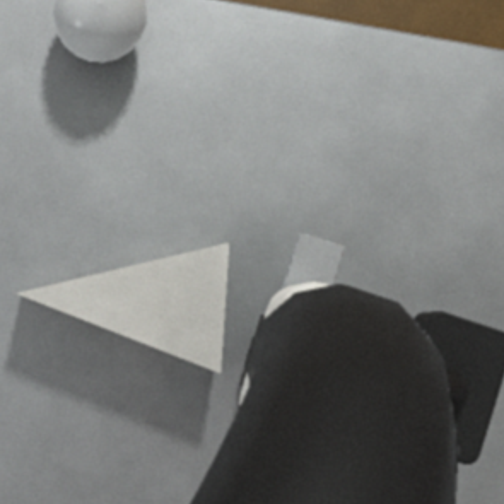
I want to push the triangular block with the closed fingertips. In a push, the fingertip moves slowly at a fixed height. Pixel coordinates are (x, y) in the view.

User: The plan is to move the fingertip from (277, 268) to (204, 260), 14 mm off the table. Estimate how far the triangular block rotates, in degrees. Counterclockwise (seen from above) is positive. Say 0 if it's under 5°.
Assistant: 14

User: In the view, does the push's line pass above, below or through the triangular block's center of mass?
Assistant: Above it

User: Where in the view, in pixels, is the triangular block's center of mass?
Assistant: (153, 303)

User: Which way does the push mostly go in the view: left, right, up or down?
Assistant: left
